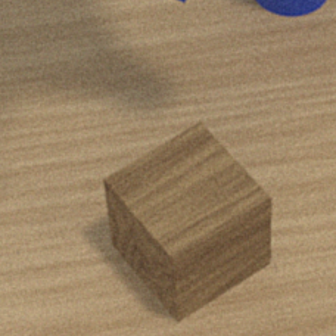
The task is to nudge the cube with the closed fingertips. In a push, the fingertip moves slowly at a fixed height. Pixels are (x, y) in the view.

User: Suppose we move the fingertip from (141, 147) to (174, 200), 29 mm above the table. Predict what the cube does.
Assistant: It slides along with almost no turn.
